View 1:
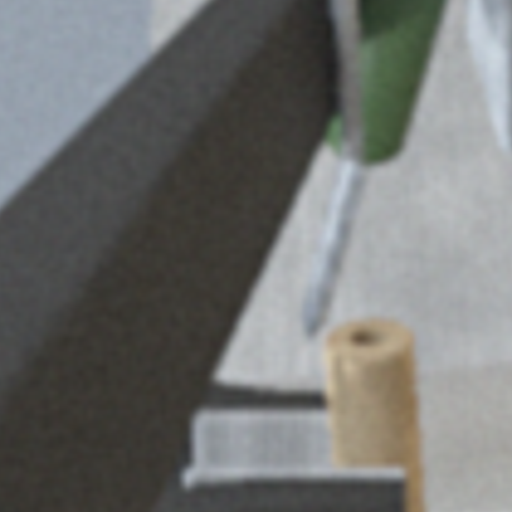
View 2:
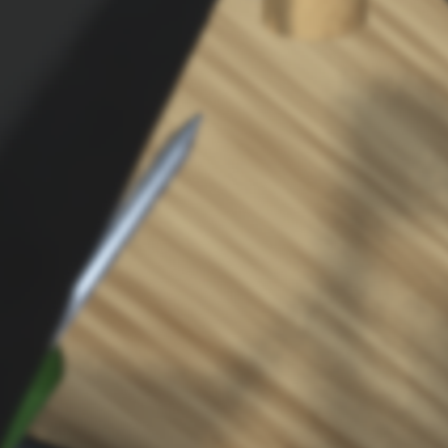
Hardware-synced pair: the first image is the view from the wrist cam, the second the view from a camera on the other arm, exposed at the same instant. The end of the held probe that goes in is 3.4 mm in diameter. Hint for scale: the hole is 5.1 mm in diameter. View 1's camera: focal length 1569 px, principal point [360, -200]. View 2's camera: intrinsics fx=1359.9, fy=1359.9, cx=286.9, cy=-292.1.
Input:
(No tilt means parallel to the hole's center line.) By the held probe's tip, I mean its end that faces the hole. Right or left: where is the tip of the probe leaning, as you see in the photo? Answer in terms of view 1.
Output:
left
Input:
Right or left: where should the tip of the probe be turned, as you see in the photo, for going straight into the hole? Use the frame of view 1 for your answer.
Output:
right
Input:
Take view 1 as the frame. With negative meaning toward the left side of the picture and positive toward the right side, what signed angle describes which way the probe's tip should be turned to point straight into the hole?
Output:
+11°
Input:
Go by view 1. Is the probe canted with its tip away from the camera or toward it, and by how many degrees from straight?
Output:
Tip away from the camera, 33°
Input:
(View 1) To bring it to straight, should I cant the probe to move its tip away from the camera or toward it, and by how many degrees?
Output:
Tip toward the camera, 33°
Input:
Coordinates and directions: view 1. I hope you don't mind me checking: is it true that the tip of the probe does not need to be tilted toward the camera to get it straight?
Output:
No
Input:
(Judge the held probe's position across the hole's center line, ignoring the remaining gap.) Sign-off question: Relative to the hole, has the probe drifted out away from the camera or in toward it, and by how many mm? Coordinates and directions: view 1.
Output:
In toward the camera, 13 mm
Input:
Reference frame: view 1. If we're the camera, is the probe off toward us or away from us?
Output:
toward us
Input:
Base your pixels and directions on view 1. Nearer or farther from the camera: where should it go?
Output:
farther
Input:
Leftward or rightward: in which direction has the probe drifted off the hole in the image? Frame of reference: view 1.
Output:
Leftward
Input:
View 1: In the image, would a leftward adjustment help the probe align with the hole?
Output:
No
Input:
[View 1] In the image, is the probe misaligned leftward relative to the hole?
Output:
Yes
